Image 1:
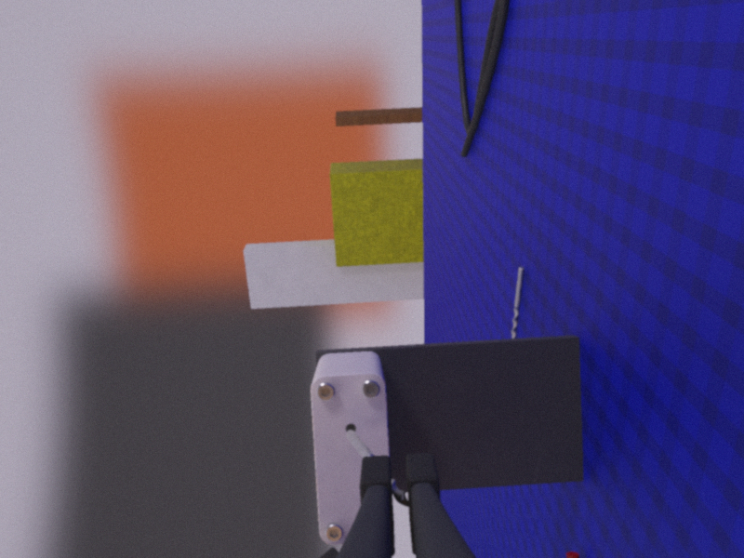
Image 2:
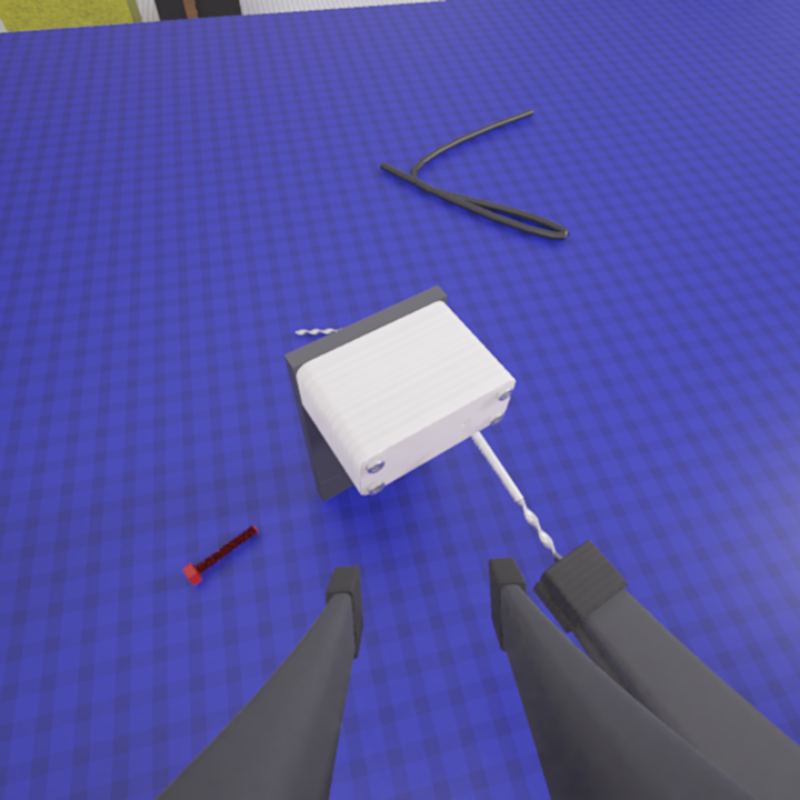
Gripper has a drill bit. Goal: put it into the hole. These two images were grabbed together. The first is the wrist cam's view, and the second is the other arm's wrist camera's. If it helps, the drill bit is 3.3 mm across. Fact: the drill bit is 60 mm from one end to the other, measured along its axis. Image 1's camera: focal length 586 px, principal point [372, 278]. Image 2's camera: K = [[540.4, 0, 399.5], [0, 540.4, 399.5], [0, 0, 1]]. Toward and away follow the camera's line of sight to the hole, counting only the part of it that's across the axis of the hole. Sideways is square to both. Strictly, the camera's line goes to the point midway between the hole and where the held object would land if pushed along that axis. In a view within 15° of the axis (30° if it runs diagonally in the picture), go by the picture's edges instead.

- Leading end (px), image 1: [350, 434]
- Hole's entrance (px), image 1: [350, 428]
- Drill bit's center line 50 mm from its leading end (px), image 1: [394, 488]
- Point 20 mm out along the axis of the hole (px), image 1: [350, 448]
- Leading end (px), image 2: [474, 433]
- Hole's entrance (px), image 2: [466, 422]
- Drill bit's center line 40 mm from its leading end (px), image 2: [542, 534]
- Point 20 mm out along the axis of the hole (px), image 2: [502, 466]
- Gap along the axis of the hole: 5.2 mm
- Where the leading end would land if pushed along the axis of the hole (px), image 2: [465, 422]
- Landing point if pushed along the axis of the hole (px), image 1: [350, 429]
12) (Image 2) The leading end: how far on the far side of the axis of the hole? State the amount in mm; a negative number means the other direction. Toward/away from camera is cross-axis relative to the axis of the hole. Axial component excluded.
-0.3
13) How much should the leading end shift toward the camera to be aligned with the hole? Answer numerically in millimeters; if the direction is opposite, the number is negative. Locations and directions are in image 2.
-0.3
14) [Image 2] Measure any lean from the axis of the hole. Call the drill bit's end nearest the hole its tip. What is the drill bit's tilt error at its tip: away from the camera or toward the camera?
The tip is off by 13° toward the camera.
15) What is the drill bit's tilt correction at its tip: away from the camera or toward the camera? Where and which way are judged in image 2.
The tip needs 13° away from the camera.
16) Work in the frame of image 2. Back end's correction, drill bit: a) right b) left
a
